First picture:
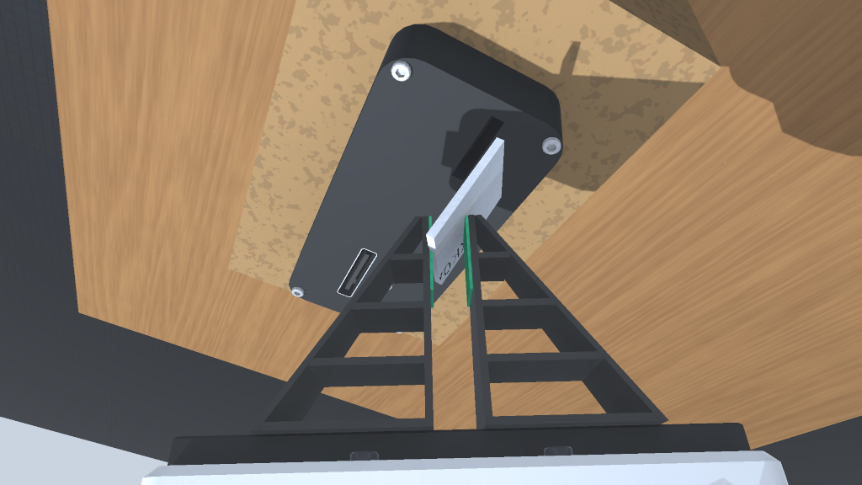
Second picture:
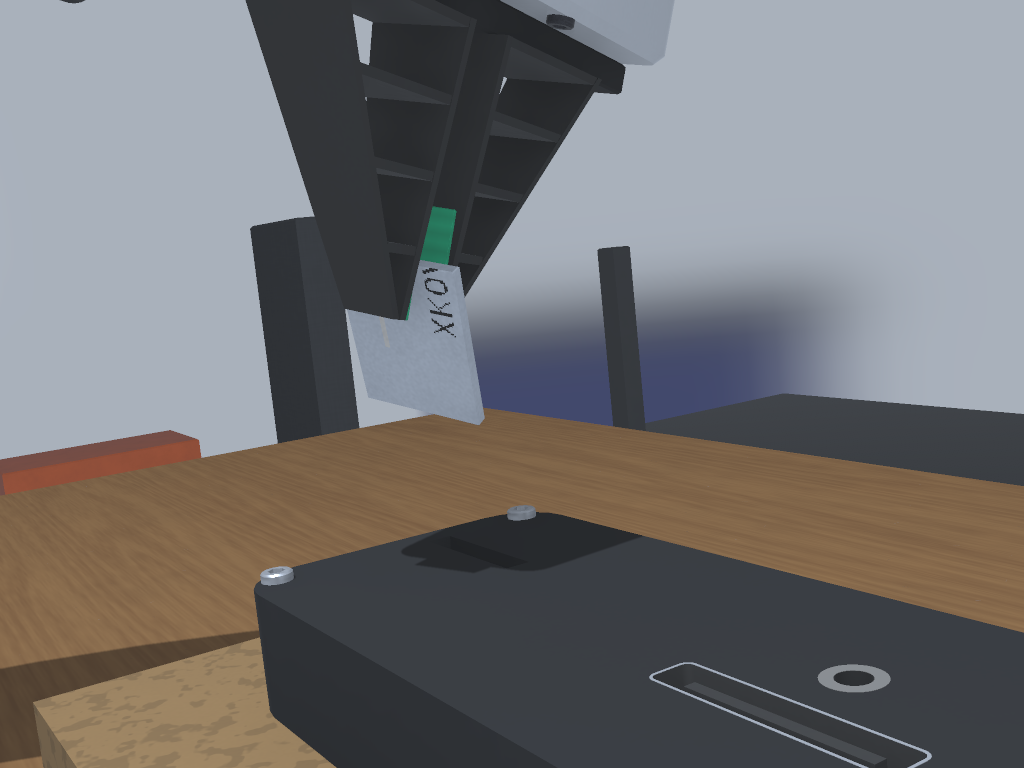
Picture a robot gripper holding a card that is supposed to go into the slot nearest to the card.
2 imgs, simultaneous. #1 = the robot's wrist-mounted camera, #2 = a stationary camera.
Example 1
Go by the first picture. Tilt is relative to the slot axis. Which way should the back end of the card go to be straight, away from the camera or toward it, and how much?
Toward the camera, 15 degrees.

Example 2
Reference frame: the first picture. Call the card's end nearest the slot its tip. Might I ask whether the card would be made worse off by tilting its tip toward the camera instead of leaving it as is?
Yes

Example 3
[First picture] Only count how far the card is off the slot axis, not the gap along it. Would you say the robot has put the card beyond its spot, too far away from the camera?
No

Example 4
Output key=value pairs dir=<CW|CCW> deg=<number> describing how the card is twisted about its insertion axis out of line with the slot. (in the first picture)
dir=CCW deg=25

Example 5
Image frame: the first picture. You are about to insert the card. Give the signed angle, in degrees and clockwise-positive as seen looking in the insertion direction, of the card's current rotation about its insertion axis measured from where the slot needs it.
-25°

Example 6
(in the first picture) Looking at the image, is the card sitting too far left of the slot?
No

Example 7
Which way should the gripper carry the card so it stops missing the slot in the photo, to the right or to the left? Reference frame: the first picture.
It should carry it to the left.

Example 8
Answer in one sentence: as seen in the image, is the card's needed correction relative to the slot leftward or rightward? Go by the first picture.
Its needed correction is leftward.

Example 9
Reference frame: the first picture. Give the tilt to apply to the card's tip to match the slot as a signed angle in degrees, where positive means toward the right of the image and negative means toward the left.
-26°

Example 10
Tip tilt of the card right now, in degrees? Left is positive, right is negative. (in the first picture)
-26°

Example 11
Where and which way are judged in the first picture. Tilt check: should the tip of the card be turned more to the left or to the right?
left
